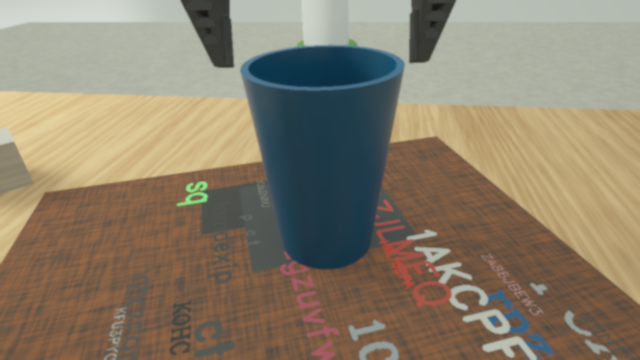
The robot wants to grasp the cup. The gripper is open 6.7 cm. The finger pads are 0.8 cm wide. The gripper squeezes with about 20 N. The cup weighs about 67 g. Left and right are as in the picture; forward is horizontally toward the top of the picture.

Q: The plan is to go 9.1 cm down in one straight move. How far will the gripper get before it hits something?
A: About 3.3 cm
